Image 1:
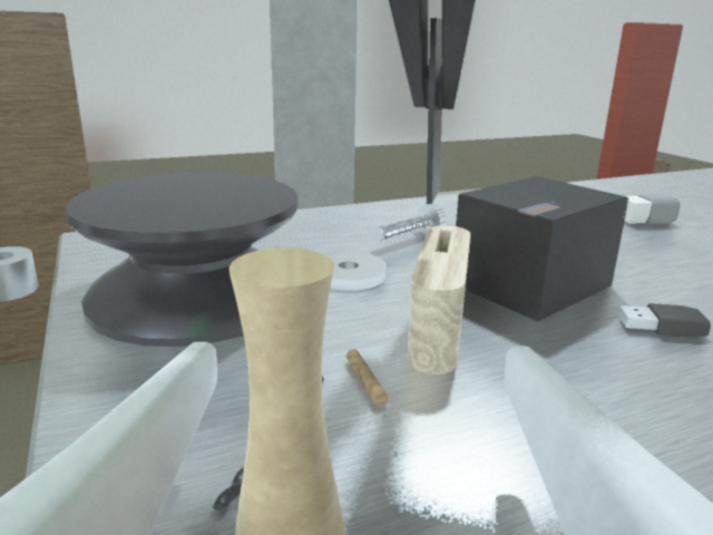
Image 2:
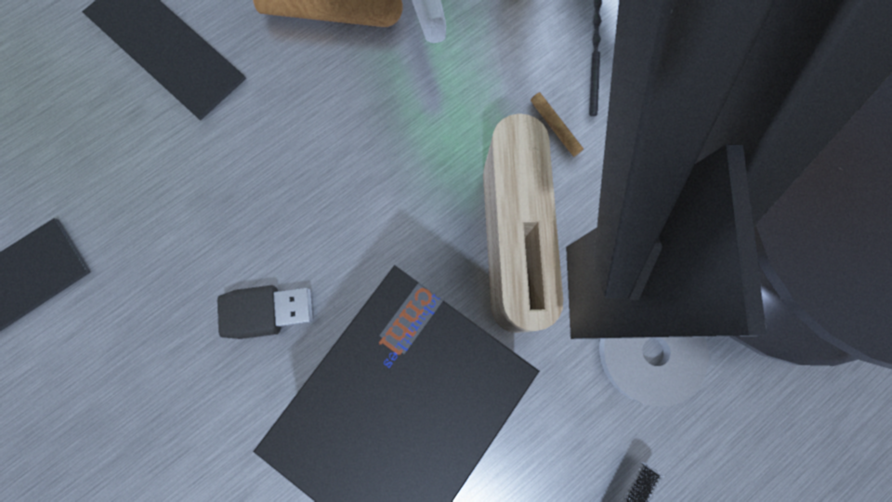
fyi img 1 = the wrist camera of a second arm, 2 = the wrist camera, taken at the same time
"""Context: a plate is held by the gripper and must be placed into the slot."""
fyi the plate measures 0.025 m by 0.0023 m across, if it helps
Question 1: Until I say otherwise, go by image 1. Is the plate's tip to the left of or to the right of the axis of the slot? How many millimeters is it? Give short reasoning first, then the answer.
Tip at (433, 196), slot at (443, 240)
Gap along the axis ≈ 15.3 mm
Pushed straight in, it lands at (430, 231)
Its miss has a component of 13.7 px to the left
Scale that way ≈ 2.39 px/mm
Offset = 13.7 / 2.39 = 5.7 mm
=> Left, 5.7 mm
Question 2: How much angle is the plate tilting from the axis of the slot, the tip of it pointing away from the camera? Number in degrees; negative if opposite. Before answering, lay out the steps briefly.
If it were straight, the plate would be seen about 75° from end-on
It's seen about 75° from end-on
Its tail end leans 75 - 75 = 0°
=> 0
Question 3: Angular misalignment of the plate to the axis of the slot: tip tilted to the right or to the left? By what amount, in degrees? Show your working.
Tip at (433, 196)
50 mm back along its center line: (436, 72)
If it were straight, that would be at (441, 72)
The difference has a component of 5.5 px to the left
At about 2.58 px/mm, that's 5.5 / 2.58 = 2.1 mm
Its tail end leans asin(2.1 / 50) = 2° that way, so its tip points to the right
=> Right, 2°
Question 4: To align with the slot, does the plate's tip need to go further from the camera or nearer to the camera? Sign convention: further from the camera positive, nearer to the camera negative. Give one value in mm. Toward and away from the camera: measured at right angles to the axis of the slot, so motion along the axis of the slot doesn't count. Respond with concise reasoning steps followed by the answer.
Image 1: tip at (433, 196), slot at (443, 240)
Image 2: tip at (572, 292), slot at (534, 264)
Let g be the gap along the axis, d the offset away from image 1's camera, and s the offset to the right in image 1
s ≈ -5.7 mm
In image 1 it looks 18.0 mm out along the axis: 0.94 g + 0.33 d = 18.0
In image 2 it looks 12.1 mm across the axis (down is positive): 0.85 d - 0.53 s = 12.1
Solving: g = 15.4 mm, d = 10.7 mm
=> -10.7
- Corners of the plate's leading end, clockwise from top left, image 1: (434, 189), (439, 189), (431, 204), (426, 204)
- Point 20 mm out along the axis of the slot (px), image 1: (447, 193)
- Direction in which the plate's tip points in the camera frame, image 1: [0.02, 0.94, 0.35]
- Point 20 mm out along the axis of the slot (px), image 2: (549, 252)
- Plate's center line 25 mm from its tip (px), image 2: (608, 280)
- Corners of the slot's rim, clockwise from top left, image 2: (523, 221), (538, 221), (545, 309), (530, 310)
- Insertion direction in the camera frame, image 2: [-0.02, 0.19, 0.98]
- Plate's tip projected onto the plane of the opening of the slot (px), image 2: (558, 297)
